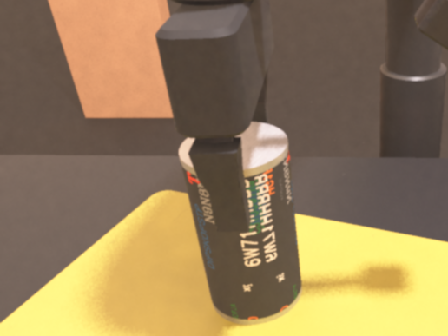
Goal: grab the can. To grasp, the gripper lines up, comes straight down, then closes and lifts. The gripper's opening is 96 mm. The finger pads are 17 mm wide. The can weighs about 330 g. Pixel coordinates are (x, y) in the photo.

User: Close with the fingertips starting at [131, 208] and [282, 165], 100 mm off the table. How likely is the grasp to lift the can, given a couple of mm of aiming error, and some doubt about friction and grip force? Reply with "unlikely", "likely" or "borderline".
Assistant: unlikely
